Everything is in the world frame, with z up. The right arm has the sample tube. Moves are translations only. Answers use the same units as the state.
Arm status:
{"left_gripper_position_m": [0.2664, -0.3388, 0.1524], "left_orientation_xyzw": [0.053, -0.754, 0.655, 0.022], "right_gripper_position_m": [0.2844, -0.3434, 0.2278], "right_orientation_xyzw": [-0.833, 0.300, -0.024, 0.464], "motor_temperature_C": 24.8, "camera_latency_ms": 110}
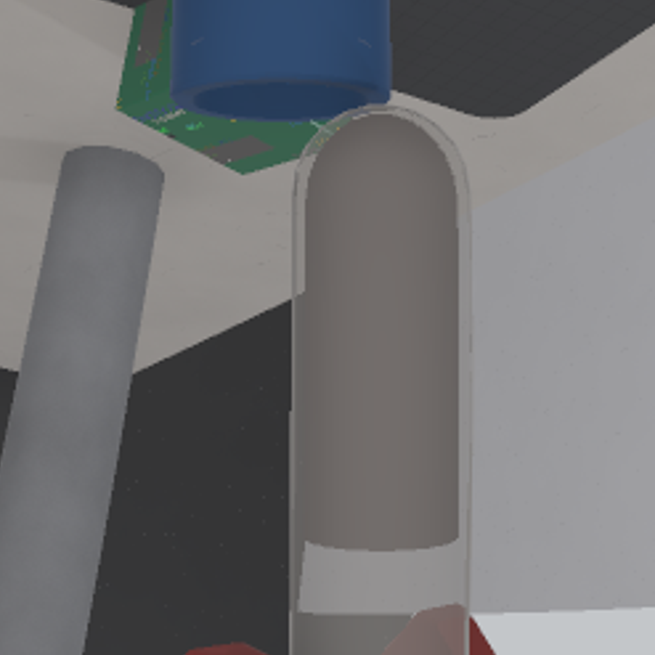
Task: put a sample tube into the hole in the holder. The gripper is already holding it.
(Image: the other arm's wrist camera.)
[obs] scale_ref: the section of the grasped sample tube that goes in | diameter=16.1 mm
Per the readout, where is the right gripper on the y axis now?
-0.3434 m
